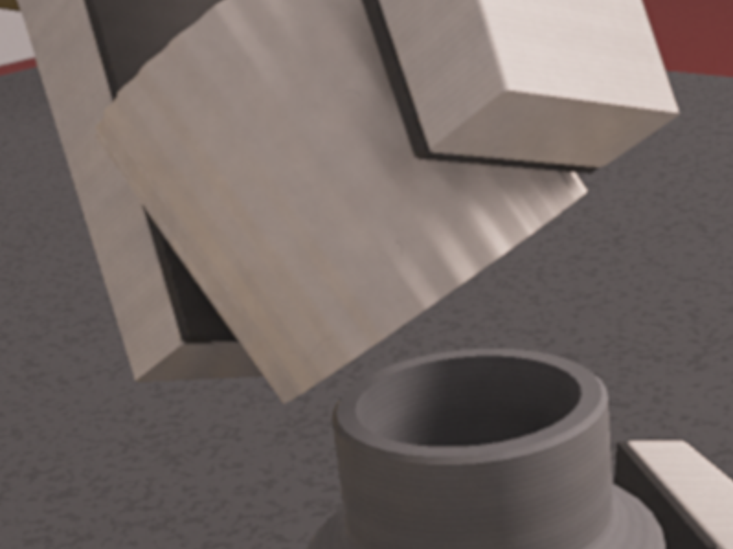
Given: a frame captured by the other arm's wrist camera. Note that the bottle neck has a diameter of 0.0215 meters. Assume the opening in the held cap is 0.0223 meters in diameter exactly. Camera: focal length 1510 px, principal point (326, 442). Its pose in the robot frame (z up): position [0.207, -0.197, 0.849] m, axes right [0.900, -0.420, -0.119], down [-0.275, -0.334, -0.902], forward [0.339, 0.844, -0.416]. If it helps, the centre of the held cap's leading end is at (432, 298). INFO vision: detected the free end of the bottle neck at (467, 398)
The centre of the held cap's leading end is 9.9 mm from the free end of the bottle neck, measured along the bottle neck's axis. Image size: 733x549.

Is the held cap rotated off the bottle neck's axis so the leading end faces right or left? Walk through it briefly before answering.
Leading end at (432, 298)
20 mm back along its center line: (274, 71)
If it were straight, that would be at (406, 19)
The difference has a component of 140.8 px left
At about 14.28 px/mm, that's 140.8 / 14.28 = 9.9 mm
Its top leans asin(9.9 / 20) = 30° that way, so its leading end points right
Final answer: Right

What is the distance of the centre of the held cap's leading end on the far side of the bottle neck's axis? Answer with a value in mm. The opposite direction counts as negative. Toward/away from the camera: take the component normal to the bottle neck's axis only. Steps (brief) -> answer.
Leading end at (432, 298), bottle neck at (467, 398)
Gap along the axis ≈ 9.9 mm
Pushed straight on, it lands at (444, 421)
Its miss has a component of 20.9 px toward the camera
Scale that way ≈ 5.26 px/mm
Offset = 20.9 / 5.26 = 4.0 mm
Final answer: -4.0

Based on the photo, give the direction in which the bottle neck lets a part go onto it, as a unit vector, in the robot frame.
[0.00, 0.00, -1.00]

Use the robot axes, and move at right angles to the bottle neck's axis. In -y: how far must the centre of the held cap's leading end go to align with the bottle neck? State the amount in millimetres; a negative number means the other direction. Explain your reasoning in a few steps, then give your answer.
Move right ≈ 1.9 mm, along [0.89, -0.46, 0.00]
Move away from the camera ≈ 4.0 mm, along [0.46, 0.89, 0.00]
y: 1.9 × -0.46 + 4.0 × 0.89 = 2.7 mm
Final answer: -2.7

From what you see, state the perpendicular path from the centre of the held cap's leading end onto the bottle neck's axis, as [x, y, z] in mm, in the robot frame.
[3.5, 2.7, 0.0]

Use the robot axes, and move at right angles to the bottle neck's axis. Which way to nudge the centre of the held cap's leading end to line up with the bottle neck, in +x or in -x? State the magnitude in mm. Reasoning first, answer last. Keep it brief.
Move right ≈ 1.9 mm, along [0.89, -0.46, 0.00]
Move away from the camera ≈ 4.0 mm, along [0.46, 0.89, 0.00]
x: 1.9 × 0.89 + 4.0 × 0.46 = 3.5 mm
Final answer: +x, 3.5 mm

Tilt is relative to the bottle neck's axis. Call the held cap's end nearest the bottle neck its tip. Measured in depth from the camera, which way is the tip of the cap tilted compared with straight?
Toward the camera

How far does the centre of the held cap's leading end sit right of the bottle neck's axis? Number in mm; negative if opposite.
-1.9

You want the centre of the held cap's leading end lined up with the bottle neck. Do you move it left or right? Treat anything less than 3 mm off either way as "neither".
neither
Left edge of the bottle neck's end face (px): (336, 410)
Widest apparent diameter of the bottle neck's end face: 265 px
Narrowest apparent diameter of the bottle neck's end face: 105 px
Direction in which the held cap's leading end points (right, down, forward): [0.58, 0.81, 0.06]
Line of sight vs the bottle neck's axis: 67°
